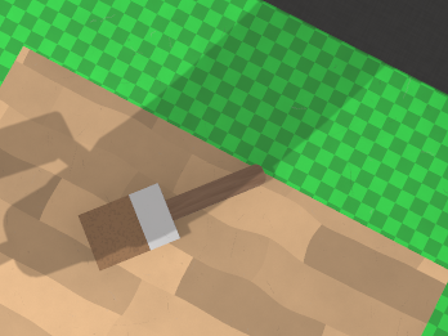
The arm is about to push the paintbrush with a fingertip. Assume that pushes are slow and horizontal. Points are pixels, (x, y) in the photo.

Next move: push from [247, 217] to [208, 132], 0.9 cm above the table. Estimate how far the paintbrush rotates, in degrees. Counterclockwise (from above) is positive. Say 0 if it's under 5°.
34
